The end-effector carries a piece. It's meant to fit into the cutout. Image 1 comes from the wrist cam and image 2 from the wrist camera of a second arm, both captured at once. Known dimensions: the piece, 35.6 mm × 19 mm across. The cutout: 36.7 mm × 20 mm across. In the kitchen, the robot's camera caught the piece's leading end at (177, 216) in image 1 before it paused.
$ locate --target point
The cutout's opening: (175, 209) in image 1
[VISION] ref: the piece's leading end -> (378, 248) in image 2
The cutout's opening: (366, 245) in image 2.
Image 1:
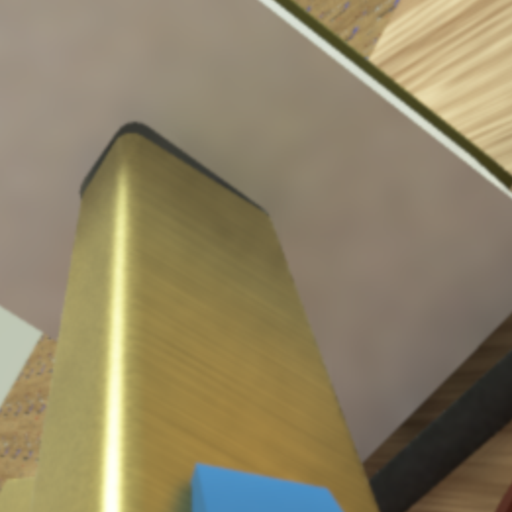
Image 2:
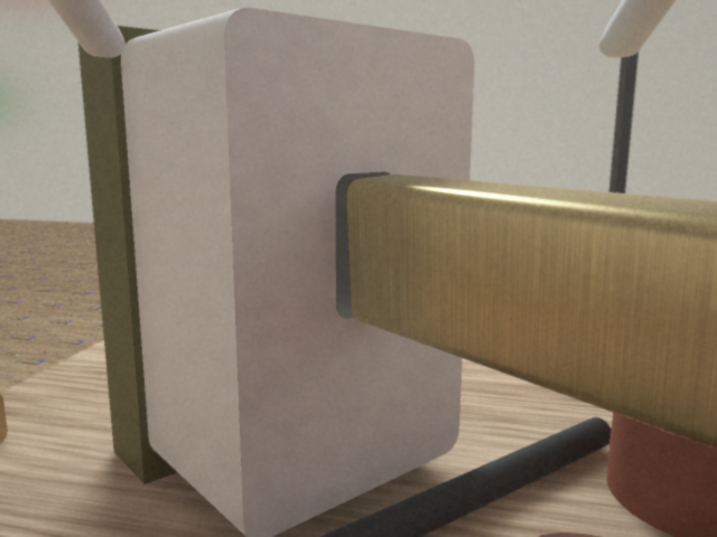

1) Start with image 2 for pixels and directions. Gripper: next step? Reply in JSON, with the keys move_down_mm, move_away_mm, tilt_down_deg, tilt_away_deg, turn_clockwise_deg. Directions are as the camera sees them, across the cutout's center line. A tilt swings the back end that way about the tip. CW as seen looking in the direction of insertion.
{"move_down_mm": -0.1, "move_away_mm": -0.1, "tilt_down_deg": 0, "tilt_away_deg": 0, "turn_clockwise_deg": 3}
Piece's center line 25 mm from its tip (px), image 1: (182, 262)
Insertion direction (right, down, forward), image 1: [0.04, -0.49, 0.87]
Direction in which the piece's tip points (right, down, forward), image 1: [0.03, -0.50, 0.87]
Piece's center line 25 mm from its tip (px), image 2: (454, 264)
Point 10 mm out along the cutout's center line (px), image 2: (393, 250)
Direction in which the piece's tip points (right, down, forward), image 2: [-0.65, -0.17, 0.74]
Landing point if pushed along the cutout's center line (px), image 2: (366, 245)
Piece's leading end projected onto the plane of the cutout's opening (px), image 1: (176, 208)
